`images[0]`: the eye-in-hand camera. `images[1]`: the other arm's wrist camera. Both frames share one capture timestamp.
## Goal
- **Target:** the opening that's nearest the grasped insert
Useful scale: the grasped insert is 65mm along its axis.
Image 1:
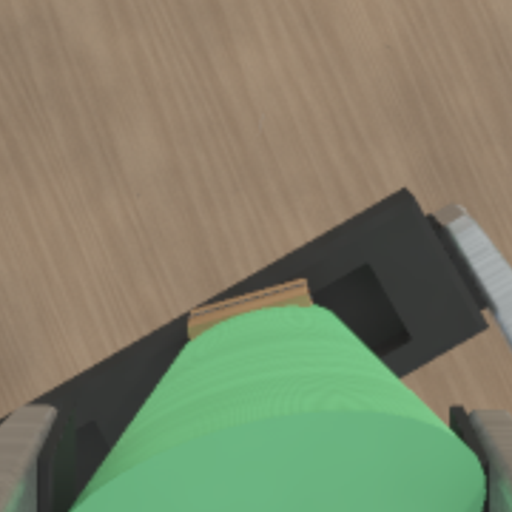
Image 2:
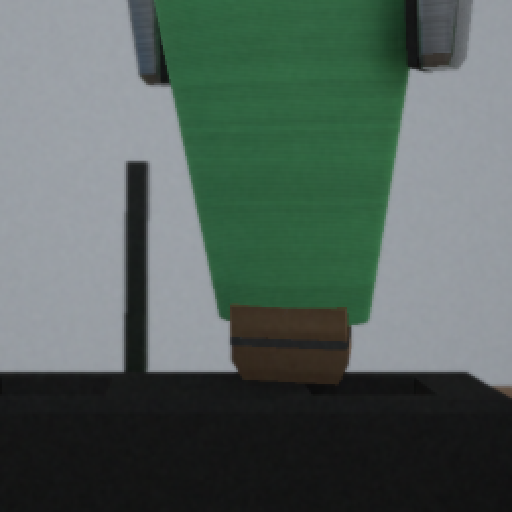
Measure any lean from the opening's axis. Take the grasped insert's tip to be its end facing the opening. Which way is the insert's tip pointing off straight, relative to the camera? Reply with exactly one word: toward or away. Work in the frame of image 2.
away
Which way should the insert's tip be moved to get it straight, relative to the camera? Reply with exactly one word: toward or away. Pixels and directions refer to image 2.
toward
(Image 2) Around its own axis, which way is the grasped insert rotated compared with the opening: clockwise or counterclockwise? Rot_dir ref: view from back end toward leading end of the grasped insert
Clockwise
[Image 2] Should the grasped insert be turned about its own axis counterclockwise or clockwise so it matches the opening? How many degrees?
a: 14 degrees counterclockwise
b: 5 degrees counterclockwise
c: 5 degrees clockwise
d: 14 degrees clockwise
a
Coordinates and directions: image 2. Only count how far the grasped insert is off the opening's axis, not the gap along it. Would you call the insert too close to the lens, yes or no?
No
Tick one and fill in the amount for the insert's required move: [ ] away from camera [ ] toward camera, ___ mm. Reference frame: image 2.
Toward camera, 5 mm
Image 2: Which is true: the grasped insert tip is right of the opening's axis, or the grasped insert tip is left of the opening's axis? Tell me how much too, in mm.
Left, 11 mm
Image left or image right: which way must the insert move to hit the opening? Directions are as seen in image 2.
Image right
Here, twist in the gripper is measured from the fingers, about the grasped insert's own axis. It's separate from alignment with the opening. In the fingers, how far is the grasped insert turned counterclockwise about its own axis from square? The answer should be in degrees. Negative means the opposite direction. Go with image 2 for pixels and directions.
+16
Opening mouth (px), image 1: (338, 330)
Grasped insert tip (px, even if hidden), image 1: (259, 328)
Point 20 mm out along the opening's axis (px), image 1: (343, 361)
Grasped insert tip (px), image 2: (294, 371)
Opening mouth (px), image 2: (366, 385)
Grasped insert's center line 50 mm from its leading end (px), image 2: (285, 69)
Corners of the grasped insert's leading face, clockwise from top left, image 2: (254, 360), (342, 364), (338, 384), (242, 379)
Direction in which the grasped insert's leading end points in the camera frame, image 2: [0.02, 1.00, -0.05]
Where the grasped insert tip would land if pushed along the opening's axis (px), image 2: (294, 377)
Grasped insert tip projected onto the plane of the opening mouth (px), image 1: (259, 327)
